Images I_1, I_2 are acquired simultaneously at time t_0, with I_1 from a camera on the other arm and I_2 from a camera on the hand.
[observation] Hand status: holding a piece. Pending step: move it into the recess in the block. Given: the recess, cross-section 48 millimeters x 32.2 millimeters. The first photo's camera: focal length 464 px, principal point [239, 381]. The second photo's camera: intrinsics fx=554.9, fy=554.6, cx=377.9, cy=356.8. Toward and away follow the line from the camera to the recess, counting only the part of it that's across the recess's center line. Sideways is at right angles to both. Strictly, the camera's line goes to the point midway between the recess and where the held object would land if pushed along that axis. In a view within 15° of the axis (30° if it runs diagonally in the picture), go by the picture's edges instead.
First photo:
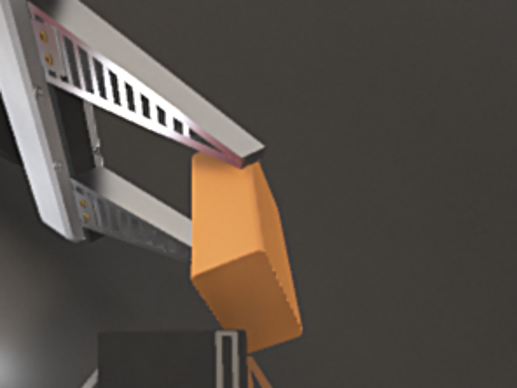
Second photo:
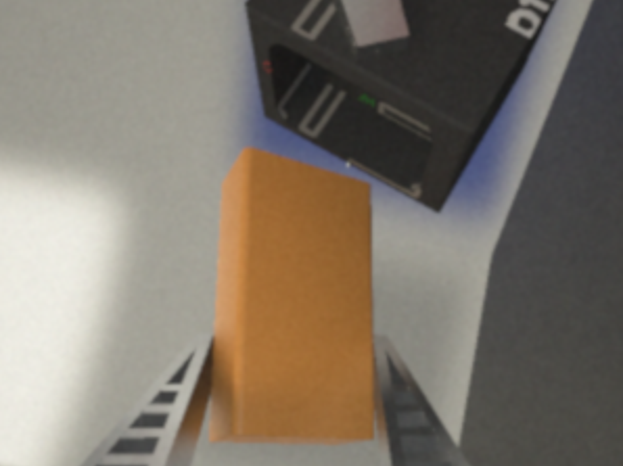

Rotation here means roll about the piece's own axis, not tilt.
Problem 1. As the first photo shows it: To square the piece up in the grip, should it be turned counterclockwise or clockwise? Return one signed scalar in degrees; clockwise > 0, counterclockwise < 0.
26

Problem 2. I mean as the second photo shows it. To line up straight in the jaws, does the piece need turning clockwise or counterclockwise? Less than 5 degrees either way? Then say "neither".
Counterclockwise

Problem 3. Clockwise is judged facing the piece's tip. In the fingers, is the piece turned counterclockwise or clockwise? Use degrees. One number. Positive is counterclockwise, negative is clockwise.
26

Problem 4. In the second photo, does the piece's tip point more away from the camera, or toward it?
Away

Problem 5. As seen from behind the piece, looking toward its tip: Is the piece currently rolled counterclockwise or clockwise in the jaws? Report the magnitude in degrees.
Clockwise, 26 degrees
